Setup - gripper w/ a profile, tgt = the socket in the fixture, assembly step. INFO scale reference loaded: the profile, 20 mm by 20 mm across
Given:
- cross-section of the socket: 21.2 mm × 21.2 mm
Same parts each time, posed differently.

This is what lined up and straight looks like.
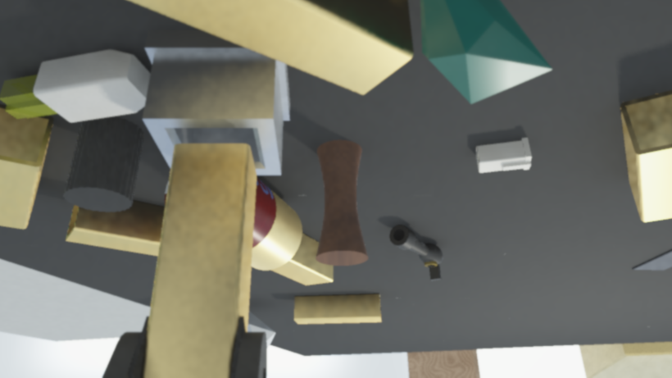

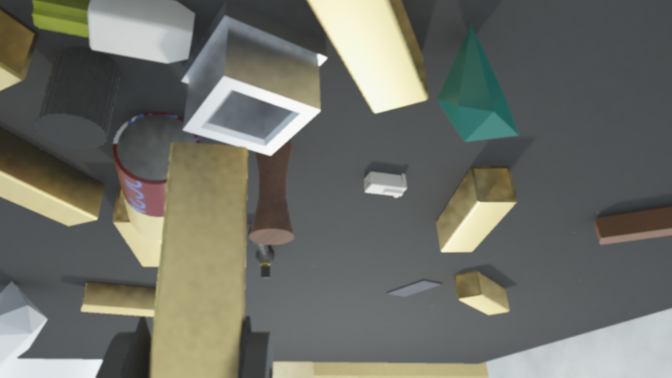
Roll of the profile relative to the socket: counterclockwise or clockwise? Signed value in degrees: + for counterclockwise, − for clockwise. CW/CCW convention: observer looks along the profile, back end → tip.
20.5
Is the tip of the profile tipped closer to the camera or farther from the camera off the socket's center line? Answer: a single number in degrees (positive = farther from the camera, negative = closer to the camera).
-1.7
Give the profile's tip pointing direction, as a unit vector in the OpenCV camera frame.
[-0.05, -0.88, 0.46]

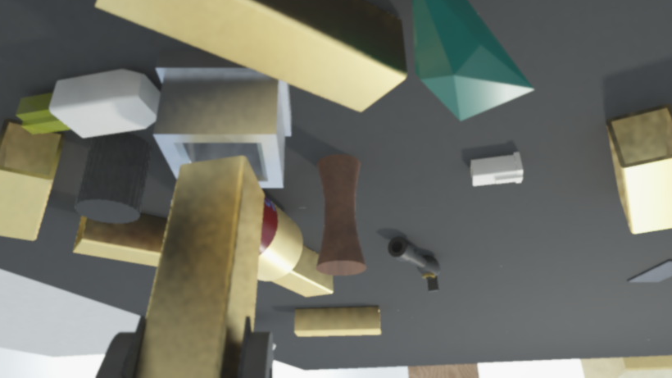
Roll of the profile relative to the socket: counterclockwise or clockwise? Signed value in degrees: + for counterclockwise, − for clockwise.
12.0
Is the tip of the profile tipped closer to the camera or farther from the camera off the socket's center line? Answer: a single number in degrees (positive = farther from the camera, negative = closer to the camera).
11.8
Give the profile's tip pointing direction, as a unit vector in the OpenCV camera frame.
[0.00, -0.75, 0.66]

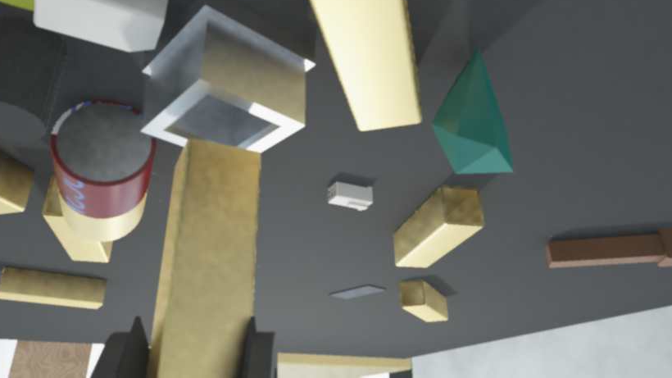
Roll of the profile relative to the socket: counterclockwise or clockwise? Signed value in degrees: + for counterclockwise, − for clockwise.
17.6
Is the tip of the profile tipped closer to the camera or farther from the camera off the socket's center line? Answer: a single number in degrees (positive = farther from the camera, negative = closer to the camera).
-0.1
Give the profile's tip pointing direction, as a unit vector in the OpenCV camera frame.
[0.00, -0.89, 0.46]

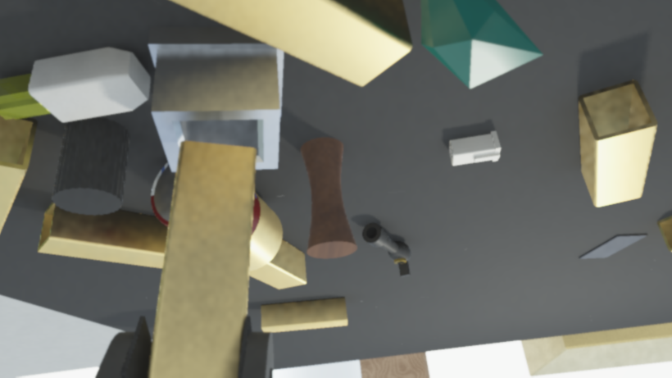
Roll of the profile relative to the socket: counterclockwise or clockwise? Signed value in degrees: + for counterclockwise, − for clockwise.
-7.6
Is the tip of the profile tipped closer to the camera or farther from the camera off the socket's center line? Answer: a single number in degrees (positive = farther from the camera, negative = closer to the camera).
-2.4
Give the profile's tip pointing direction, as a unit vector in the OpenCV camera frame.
[0.00, -0.89, 0.46]
